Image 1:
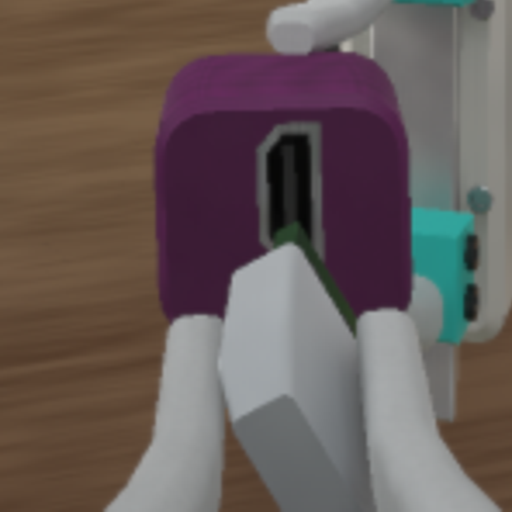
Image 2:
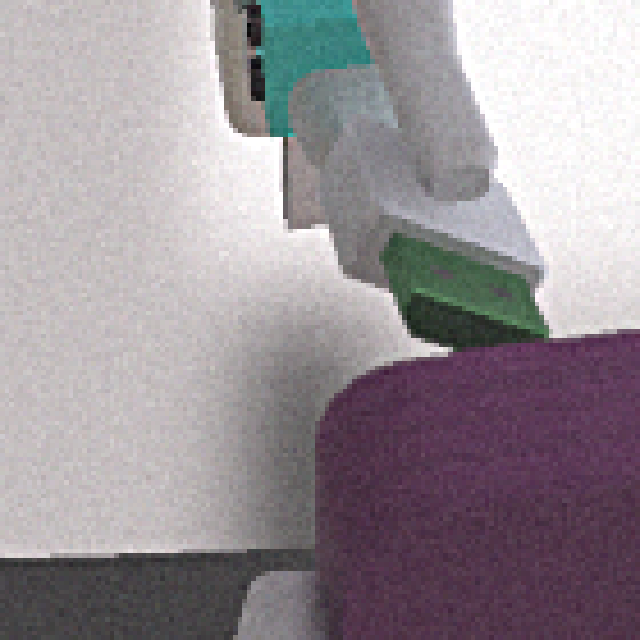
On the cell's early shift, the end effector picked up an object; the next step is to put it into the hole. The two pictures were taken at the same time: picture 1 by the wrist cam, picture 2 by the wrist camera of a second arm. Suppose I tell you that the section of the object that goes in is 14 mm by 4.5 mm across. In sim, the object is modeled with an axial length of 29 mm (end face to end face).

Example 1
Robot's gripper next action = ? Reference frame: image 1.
Tilt the object's back end 4° right, pivoting on its leading end. Twist it 29° clockwise, as seen from its back end. Move the object 2 mm left and 3 mm towards the camera. Then guide it straight in.
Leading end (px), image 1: [313, 285]
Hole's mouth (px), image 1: [289, 194]
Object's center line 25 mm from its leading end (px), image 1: [305, 446]
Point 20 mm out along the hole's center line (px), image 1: [293, 283]
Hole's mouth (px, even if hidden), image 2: [550, 472]
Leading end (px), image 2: [472, 333]
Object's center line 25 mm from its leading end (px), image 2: [410, 181]
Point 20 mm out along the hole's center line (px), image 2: [493, 307]
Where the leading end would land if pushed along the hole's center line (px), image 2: [511, 457]
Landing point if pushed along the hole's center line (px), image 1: [309, 221]
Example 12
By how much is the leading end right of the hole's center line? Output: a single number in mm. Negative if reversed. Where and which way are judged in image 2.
-3
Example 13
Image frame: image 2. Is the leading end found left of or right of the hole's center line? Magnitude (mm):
Left, 3 mm
